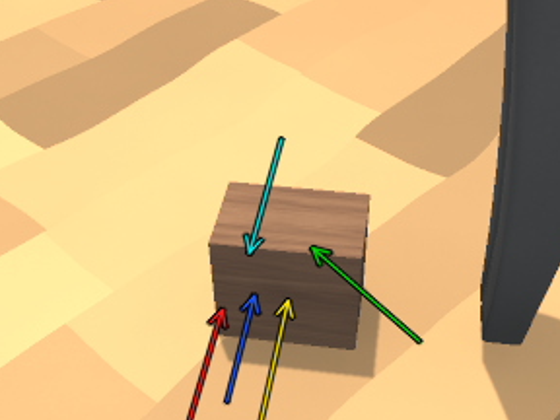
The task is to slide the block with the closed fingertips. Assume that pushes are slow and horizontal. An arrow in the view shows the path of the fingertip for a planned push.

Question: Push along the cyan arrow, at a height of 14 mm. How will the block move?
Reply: It slides, and turns counterclockwise by about 45° (seen from above).
